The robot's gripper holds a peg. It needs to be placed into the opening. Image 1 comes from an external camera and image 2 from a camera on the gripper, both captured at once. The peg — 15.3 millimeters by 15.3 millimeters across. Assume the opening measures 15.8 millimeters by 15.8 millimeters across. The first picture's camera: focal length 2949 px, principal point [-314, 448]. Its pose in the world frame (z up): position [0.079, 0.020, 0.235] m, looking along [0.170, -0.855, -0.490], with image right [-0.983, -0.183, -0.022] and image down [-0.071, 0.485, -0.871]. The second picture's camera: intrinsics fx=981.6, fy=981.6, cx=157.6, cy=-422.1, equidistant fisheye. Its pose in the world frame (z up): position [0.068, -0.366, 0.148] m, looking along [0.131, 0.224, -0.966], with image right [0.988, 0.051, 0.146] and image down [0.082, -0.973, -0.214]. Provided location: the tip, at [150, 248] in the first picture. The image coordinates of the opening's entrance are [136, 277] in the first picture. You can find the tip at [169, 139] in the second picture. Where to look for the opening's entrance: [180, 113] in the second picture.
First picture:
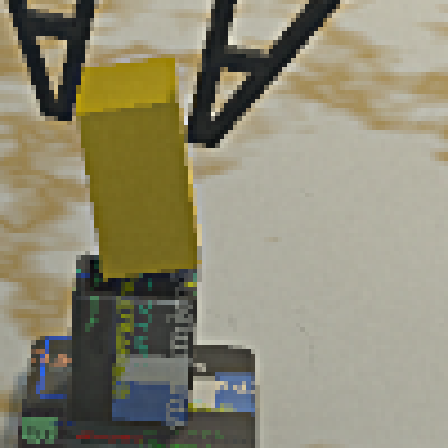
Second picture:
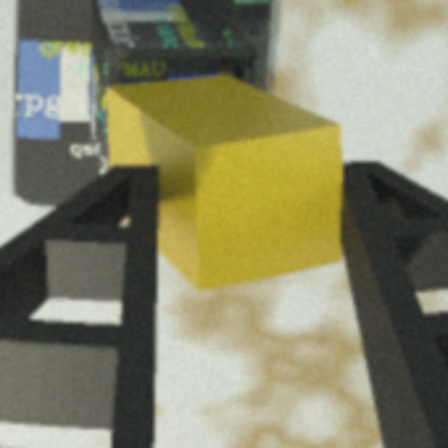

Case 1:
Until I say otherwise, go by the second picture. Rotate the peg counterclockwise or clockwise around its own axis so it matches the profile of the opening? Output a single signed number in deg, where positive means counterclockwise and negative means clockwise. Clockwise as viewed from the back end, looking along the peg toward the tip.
-2

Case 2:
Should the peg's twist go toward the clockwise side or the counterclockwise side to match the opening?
clockwise
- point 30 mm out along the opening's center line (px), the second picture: [230, 226]
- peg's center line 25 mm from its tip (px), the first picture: [130, 109]
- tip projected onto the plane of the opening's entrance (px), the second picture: [163, 125]

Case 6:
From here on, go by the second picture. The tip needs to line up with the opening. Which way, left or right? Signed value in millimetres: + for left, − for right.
-2

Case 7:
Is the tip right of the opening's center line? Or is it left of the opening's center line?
left
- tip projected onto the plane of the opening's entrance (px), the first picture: [149, 274]
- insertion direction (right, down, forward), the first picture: [0.01, 0.91, 0.42]
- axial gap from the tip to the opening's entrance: 4 mm
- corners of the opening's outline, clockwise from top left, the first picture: [88, 257], [187, 262], [185, 298], [83, 292]

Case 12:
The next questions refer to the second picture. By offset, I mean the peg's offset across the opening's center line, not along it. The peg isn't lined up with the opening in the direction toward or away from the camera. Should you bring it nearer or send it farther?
Nearer

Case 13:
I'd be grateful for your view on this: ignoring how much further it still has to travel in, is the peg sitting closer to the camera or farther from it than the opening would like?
farther

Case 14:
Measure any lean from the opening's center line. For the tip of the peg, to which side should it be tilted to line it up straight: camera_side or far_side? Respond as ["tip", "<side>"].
["tip", "camera_side"]

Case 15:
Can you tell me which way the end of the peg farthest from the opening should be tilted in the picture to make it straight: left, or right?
Left
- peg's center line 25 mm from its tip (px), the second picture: [253, 196]
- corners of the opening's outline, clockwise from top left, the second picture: [120, 57], [245, 56], [237, 165], [115, 168]
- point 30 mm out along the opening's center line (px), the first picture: [147, 96]
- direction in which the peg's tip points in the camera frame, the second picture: [-0.32, 0.28, 0.90]

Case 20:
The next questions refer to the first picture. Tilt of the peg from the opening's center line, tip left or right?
right

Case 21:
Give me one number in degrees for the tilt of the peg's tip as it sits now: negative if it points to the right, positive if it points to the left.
-10°

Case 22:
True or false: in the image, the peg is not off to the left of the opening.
True

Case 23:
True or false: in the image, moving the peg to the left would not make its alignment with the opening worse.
True
